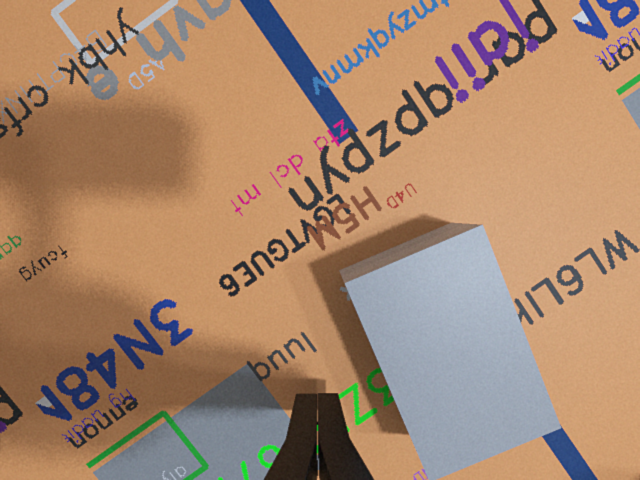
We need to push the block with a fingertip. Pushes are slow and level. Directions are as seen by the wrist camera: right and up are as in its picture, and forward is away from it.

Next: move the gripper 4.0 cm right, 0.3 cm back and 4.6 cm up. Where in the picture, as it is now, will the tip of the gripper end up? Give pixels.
[408, 307]

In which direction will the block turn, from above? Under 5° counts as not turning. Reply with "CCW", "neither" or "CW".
CW

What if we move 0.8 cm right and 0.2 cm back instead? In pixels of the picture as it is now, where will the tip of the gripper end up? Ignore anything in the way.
[334, 411]

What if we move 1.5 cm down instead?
[317, 442]

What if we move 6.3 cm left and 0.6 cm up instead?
[175, 395]

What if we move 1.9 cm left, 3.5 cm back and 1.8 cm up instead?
[261, 408]

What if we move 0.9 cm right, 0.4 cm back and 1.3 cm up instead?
[338, 384]
